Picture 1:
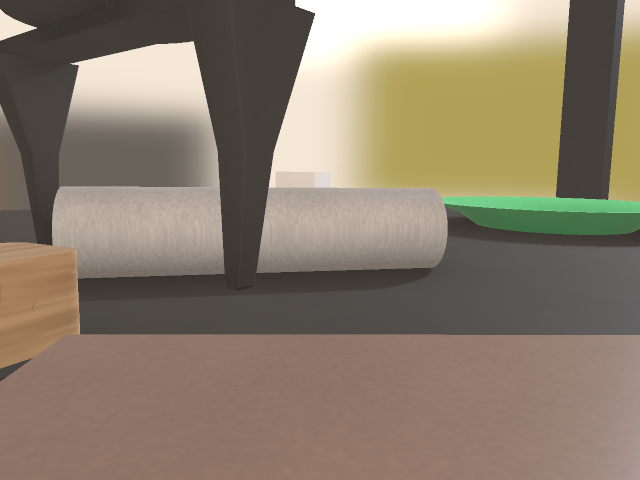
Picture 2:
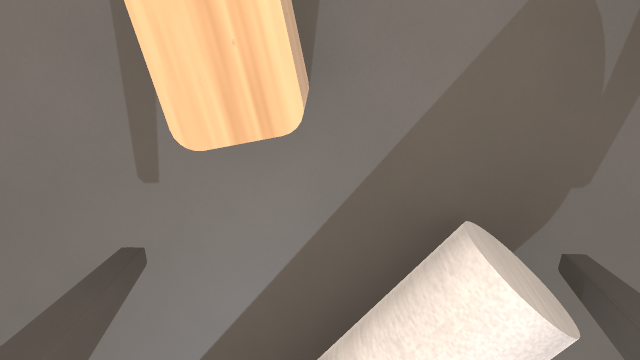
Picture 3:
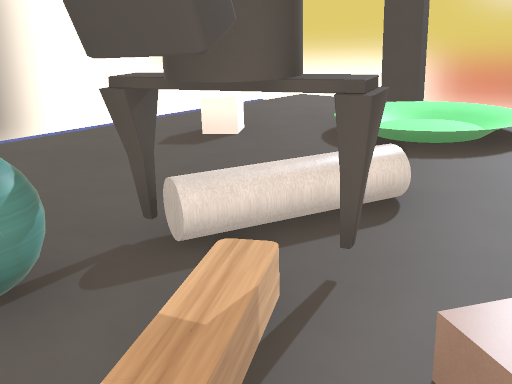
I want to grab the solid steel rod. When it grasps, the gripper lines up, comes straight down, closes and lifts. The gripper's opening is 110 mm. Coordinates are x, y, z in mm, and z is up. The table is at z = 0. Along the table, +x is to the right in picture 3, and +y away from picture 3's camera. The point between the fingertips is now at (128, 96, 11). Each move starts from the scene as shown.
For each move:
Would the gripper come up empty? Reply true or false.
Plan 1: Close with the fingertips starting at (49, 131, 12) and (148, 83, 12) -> true
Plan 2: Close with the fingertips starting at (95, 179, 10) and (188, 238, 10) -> true
